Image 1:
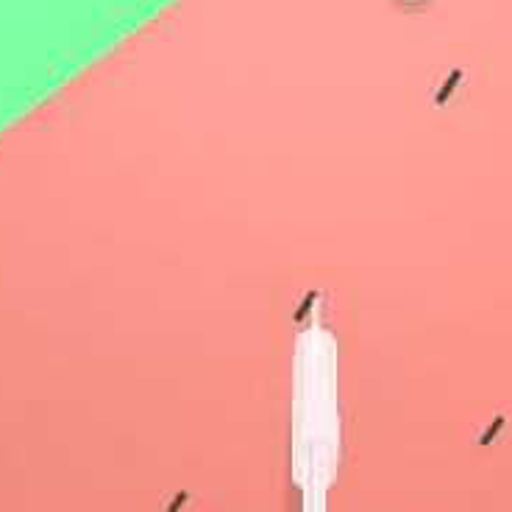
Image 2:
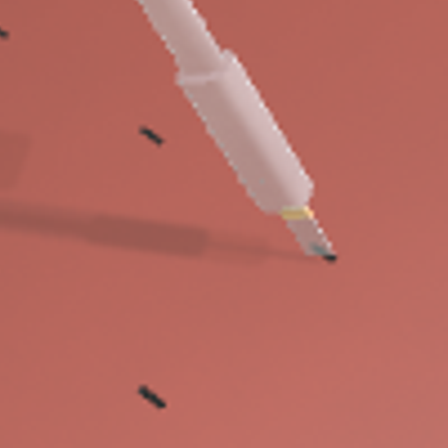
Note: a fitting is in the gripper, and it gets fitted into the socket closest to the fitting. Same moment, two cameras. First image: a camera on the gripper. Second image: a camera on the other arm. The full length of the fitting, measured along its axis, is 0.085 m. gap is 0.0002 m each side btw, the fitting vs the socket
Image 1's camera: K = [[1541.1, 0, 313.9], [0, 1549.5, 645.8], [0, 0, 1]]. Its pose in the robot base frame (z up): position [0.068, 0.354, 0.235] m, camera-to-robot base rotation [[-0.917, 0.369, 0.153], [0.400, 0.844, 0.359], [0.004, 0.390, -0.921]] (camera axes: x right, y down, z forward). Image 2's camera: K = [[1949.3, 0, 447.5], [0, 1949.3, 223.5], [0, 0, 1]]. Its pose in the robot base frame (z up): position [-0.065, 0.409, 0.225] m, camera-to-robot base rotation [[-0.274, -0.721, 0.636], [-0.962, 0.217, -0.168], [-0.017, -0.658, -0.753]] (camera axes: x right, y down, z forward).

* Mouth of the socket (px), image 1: (305, 306)
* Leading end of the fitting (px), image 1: (314, 308)
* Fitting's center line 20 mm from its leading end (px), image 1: (314, 405)
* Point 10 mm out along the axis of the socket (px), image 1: (305, 323)
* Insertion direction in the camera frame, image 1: [0.00, -0.39, 0.92]
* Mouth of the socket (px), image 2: (323, 252)
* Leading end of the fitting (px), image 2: (320, 253)
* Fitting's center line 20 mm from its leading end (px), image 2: (248, 136)
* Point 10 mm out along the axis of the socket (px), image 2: (317, 195)
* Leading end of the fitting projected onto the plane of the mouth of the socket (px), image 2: (321, 260)
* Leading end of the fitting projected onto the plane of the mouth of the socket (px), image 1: (314, 306)
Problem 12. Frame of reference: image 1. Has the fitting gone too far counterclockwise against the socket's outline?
Yes
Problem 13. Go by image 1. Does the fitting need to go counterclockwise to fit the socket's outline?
No
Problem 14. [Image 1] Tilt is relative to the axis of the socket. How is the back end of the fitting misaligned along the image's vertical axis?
Tilted down
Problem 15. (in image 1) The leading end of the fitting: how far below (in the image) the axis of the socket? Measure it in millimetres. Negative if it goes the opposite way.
0.1
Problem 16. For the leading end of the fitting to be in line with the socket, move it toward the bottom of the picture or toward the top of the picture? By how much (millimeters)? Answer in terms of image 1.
0.1 mm up
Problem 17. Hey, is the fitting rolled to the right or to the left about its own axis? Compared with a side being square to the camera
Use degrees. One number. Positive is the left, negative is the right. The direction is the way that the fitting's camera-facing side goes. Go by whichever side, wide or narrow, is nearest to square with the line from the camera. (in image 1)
-5.1
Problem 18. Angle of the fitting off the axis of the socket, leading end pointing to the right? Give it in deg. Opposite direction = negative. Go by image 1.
0.2
